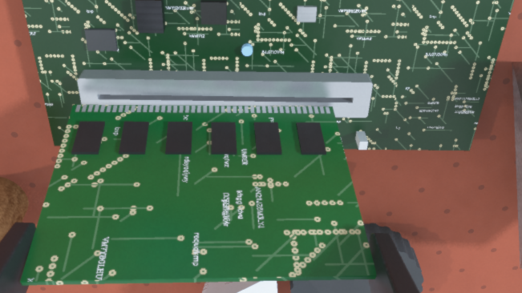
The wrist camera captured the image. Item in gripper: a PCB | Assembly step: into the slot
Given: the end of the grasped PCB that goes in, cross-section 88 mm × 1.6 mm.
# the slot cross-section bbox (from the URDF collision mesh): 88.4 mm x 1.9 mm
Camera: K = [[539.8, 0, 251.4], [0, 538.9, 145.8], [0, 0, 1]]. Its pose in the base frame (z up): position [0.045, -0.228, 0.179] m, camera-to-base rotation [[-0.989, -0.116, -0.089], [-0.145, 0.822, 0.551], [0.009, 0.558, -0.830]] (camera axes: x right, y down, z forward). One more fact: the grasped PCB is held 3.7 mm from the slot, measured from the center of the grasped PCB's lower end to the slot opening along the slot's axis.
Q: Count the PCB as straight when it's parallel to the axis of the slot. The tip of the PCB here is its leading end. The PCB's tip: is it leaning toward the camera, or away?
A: toward
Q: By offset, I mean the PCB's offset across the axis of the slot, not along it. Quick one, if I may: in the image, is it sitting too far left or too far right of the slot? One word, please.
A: left
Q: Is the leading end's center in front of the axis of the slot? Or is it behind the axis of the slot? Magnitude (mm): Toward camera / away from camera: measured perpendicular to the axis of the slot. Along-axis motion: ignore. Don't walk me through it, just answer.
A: 2.0 mm behind
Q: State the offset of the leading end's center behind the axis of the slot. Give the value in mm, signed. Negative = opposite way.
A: 2.0
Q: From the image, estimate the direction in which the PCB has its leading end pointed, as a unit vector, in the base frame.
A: [0.07, -0.15, -0.99]
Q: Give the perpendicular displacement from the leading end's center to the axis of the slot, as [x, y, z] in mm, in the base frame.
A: [-6.7, -2.2, 0.0]
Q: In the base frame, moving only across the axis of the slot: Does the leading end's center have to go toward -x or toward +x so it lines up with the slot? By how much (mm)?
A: 6.7 mm -x
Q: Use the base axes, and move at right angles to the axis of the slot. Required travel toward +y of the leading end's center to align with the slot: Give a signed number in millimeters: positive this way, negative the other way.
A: -2.2
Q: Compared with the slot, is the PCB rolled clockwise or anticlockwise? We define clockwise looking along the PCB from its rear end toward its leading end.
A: Clockwise
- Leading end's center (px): (205, 106)
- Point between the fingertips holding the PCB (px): (204, 241)
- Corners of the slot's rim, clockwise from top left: (102, 94), (348, 97), (347, 102), (103, 99)
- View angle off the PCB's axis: 38.8°
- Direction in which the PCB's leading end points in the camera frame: [-0.06, -0.68, 0.73]
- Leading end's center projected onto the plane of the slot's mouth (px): (205, 101)
